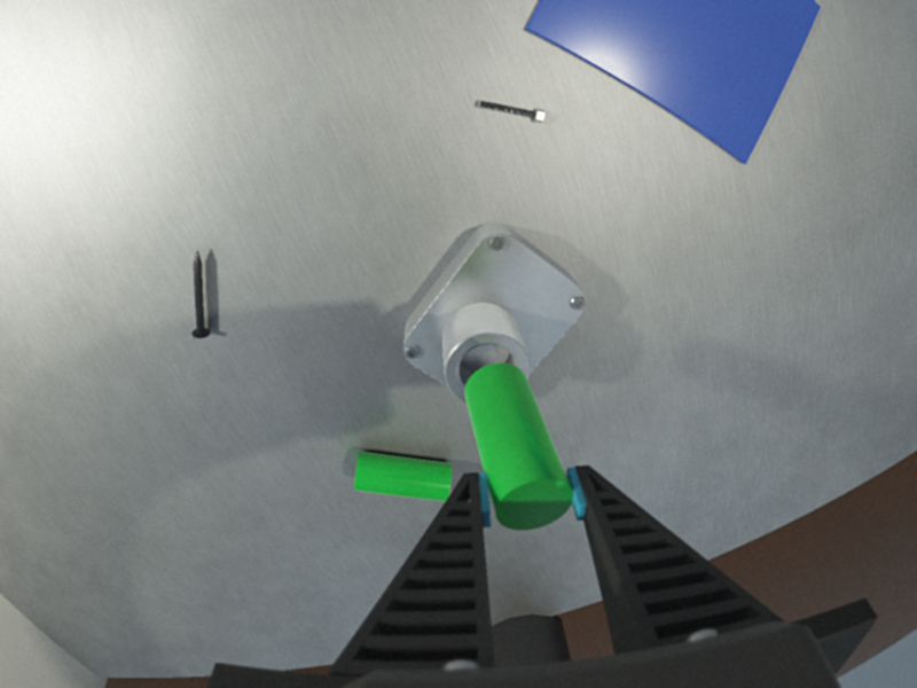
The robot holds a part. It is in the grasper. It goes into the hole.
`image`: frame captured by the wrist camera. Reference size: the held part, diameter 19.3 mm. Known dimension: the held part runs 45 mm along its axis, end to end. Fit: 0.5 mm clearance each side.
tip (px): (496, 389)
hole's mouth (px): (487, 371)
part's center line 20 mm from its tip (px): (511, 434)
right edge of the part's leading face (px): (527, 380)
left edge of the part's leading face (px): (465, 397)
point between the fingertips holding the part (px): (526, 477)
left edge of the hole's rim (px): (459, 378)
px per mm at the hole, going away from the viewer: 2.4
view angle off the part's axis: 40.9°
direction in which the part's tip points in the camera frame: [-0.15, -0.55, 0.82]
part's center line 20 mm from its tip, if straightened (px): (505, 428)
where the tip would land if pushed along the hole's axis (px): (487, 348)
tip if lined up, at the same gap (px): (496, 414)

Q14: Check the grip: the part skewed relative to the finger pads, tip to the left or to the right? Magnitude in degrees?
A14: left, 7.3°

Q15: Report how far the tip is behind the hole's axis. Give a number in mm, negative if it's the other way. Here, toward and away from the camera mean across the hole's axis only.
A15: -9.2

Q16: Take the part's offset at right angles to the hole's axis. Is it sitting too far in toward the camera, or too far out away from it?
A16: Too far in toward the camera

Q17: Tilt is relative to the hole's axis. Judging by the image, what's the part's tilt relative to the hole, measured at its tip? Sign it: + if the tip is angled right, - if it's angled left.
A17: -3.8°

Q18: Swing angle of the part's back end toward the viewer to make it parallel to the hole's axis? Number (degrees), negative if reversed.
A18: 7.8

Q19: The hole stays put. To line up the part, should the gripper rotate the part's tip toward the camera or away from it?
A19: Rotate the tip 7.8° away from the camera.
